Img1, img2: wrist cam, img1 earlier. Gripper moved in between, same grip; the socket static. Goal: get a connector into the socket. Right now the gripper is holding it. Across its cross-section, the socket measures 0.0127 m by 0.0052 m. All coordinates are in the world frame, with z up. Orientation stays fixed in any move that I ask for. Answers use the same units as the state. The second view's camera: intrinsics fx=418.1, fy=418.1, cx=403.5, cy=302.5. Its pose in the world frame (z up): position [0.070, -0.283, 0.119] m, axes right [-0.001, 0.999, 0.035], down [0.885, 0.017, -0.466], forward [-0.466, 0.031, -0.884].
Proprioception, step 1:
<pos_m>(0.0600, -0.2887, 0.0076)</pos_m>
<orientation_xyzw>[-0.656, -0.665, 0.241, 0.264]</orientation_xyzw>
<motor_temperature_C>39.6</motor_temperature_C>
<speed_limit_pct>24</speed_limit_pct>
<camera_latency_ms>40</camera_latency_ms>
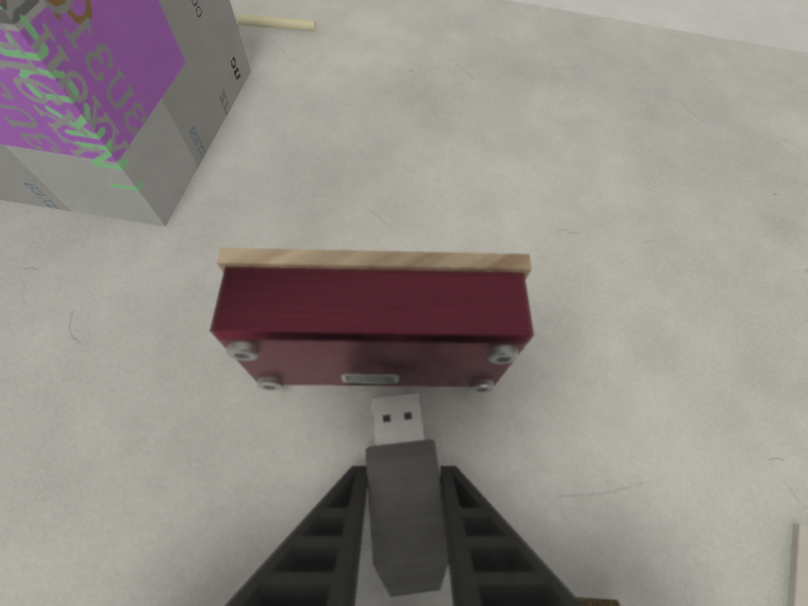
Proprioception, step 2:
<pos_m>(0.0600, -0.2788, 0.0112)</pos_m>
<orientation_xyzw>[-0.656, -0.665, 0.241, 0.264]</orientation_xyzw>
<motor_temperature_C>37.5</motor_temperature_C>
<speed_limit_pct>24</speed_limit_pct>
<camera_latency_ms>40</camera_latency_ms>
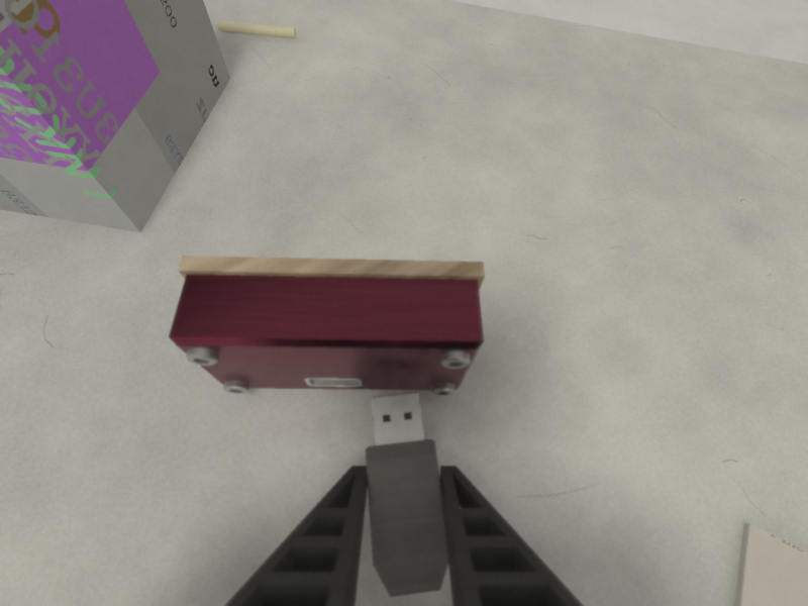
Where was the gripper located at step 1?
(0.0600, -0.2887, 0.0076)
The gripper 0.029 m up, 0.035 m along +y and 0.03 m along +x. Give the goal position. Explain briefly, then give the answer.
Now at (0.0600, -0.2788, 0.0112)
Move by (0.0300, 0.0350, 0.0290)
x: 0.0600 + 0.0300 = 0.0900
y: -0.2788 + 0.0350 = -0.2438
z: 0.0112 + 0.0290 = 0.0402
Answer: (0.0900, -0.2438, 0.0402)
